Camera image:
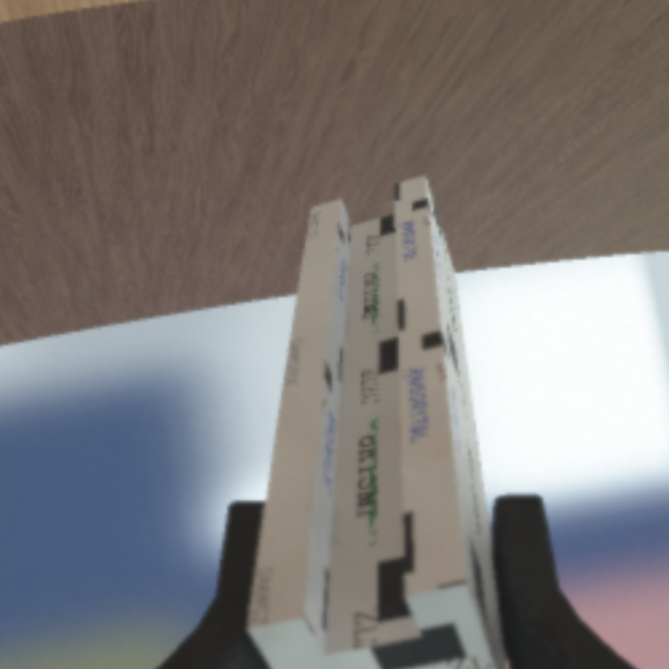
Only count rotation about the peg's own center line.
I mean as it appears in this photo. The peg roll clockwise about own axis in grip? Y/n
no

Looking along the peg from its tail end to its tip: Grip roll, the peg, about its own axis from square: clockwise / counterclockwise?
counterclockwise

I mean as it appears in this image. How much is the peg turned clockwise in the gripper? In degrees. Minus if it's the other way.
-16

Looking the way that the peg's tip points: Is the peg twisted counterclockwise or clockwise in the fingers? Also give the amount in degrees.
counterclockwise, 16 deg
